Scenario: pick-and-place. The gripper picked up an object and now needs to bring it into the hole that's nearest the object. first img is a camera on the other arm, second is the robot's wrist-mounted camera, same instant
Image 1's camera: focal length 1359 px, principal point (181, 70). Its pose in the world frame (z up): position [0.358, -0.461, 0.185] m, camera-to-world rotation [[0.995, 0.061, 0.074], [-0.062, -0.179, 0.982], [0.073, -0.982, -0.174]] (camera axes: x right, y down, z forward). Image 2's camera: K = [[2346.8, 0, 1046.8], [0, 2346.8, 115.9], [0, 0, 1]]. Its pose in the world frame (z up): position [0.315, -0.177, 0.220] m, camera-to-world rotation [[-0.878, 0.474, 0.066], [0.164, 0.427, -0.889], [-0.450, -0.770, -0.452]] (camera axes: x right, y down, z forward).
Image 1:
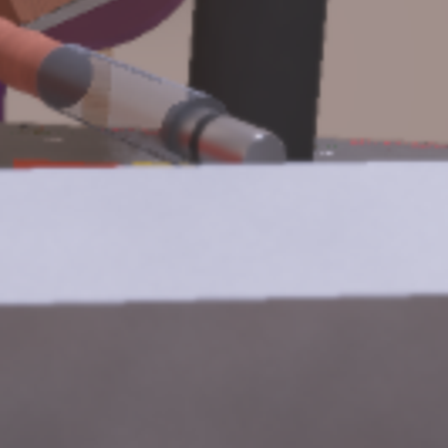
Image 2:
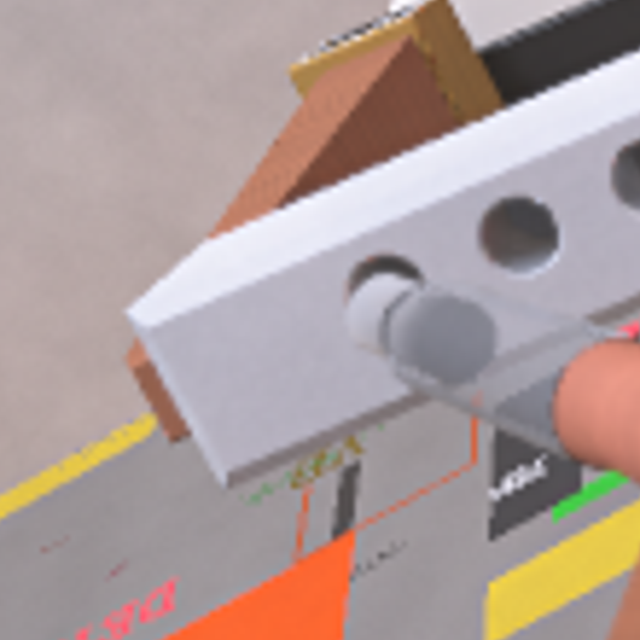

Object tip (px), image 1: (264, 161)
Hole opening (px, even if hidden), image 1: (301, 219)
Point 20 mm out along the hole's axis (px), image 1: (278, 119)
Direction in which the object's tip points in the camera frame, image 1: [0.59, 0.22, -0.78]
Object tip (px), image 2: (384, 313)
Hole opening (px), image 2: (388, 294)
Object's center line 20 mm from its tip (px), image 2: (494, 356)
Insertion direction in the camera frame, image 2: [-0.04, -0.21, 0.98]
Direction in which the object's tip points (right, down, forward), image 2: [-0.60, -0.08, 0.80]
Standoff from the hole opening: 10.0 mm
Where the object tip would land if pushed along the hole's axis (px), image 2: (414, 275)
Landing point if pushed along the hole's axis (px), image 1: (274, 215)
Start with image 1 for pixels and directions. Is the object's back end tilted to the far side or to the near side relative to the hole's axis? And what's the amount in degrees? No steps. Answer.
Far side, 1.3 degrees
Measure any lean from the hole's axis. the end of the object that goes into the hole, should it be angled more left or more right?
left
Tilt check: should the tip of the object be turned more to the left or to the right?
left
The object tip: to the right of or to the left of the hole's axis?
Left
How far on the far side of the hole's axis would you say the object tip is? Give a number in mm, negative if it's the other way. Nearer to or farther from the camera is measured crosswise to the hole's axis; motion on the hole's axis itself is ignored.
-1.1
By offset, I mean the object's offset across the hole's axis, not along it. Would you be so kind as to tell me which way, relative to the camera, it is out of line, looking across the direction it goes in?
Toward the camera
